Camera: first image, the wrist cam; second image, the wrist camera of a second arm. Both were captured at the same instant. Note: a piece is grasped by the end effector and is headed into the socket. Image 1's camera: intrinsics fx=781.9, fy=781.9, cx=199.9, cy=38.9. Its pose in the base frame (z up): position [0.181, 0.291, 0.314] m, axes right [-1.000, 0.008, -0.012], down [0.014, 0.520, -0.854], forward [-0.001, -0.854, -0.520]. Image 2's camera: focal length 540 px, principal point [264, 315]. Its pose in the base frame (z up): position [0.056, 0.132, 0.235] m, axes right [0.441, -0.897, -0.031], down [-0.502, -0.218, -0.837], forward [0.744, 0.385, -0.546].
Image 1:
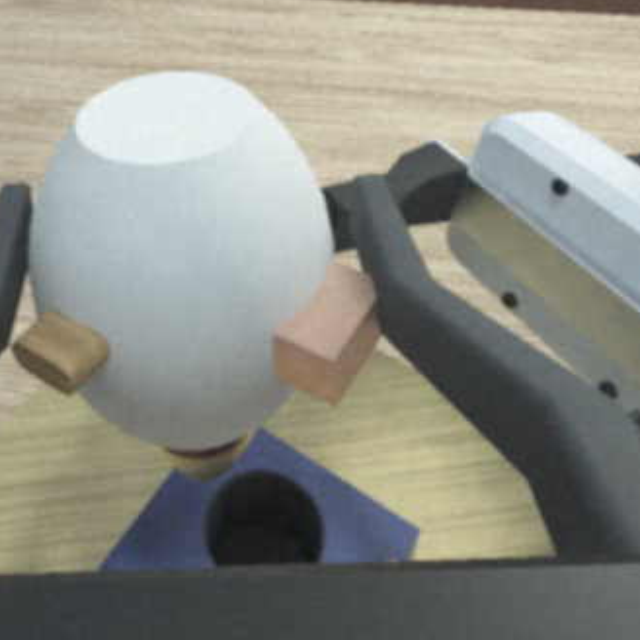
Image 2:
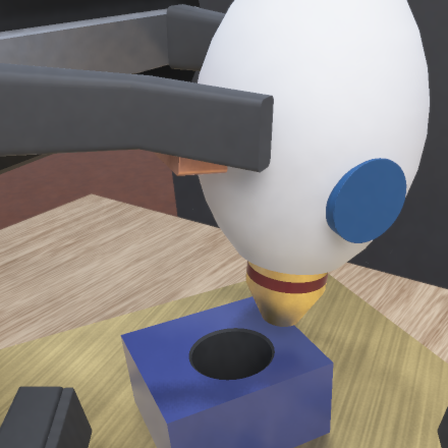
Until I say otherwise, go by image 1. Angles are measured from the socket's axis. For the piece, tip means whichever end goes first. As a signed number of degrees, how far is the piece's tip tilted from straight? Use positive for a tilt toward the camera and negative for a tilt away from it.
+7°

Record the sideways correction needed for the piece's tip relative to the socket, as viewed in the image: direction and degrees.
Left, 4°

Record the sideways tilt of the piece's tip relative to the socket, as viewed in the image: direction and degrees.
Right, 4°

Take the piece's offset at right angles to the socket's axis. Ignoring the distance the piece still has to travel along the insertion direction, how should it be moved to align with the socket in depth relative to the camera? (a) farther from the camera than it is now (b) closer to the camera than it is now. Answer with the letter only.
b
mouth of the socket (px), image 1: [263, 529]
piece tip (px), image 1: [205, 457]
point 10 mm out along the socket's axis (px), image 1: [265, 504]
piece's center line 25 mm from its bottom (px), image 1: [196, 375]
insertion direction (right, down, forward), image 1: [0.01, 0.85, 0.52]
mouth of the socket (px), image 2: [231, 352]
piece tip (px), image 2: [280, 316]
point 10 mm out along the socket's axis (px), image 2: [229, 325]
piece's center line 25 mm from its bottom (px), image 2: [291, 241]
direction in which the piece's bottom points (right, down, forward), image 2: [-0.11, 0.84, 0.53]
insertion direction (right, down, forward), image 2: [0.03, 0.84, 0.55]
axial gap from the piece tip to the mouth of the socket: 8.7 mm
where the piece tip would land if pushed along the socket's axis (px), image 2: [281, 339]
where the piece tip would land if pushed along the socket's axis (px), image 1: [206, 479]

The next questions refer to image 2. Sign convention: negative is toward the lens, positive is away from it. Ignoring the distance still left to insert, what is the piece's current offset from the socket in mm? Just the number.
5.5

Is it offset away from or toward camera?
Away

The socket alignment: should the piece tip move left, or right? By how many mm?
15.4 mm left
